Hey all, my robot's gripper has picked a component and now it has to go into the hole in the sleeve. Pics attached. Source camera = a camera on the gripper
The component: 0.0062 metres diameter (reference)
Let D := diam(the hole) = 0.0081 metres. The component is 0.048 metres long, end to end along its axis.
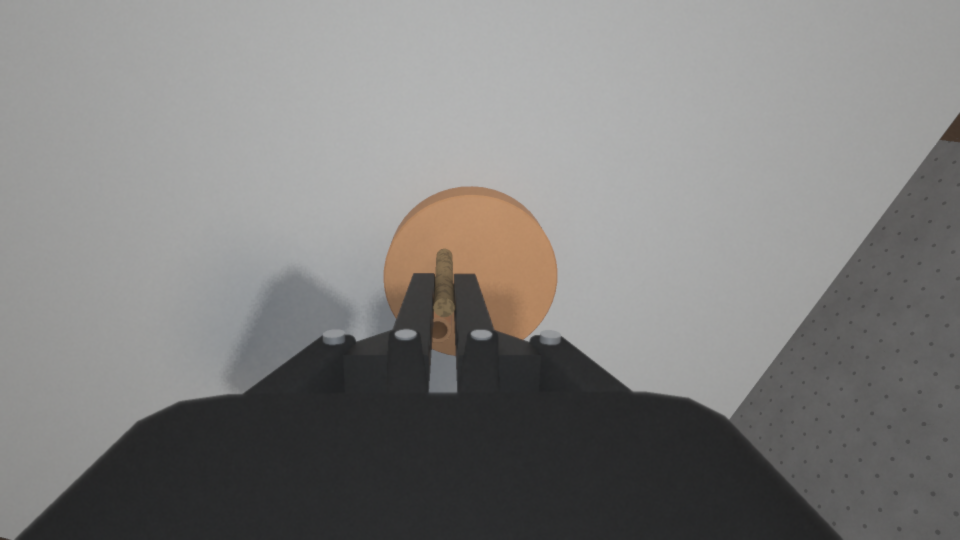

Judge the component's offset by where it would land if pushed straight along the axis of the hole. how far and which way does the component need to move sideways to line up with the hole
1.2 mm left
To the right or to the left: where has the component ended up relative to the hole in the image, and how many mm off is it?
To the right, 1.2 mm
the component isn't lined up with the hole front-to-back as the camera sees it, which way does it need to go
back, away from the camera
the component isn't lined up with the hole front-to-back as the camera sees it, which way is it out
forward, toward the camera
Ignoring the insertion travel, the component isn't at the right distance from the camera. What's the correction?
Move it farther from the camera.
